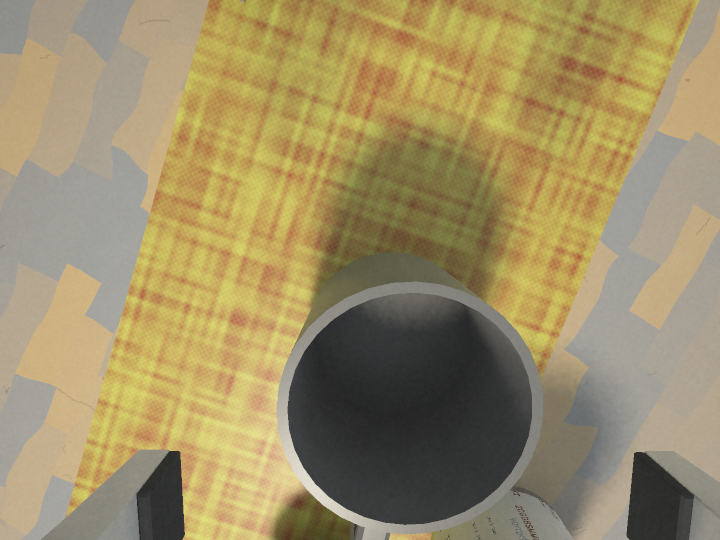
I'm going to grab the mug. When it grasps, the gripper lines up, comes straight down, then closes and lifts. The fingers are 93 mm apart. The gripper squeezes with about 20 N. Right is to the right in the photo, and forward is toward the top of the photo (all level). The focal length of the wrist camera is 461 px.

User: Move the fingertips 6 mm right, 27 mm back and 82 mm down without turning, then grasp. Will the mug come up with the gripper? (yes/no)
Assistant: yes

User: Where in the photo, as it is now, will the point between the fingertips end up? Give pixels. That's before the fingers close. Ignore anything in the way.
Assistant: [400, 427]
